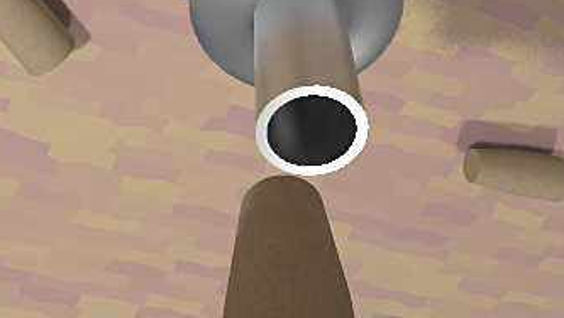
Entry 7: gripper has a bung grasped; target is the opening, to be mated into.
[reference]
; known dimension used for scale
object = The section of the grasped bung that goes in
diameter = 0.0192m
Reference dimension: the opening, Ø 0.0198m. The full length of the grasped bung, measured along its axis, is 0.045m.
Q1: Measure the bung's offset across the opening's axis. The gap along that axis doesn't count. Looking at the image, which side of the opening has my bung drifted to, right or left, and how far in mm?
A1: Left, 7.1 mm

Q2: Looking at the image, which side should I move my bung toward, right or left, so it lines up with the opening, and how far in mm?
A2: Right, 7.1 mm

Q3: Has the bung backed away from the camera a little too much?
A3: No

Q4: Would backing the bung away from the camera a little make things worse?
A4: No

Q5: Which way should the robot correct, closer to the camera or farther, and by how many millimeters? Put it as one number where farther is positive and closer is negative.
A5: +8.9 mm

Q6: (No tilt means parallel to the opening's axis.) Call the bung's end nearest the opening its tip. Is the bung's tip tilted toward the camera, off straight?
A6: No.

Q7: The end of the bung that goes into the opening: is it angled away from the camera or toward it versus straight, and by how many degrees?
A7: Away from the camera, 6°

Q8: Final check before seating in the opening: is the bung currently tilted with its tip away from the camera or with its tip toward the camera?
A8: It is tilted with its tip 6° away from the camera.
